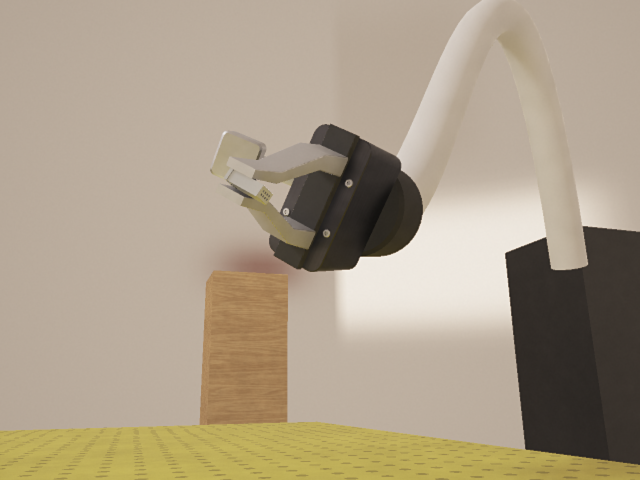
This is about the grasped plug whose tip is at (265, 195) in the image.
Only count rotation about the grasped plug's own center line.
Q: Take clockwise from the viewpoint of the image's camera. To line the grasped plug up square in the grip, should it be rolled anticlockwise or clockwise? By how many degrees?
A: anticlockwise, 19 deg
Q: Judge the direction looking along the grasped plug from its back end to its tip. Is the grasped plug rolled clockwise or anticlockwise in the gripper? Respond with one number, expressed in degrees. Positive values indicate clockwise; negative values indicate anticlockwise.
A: -19
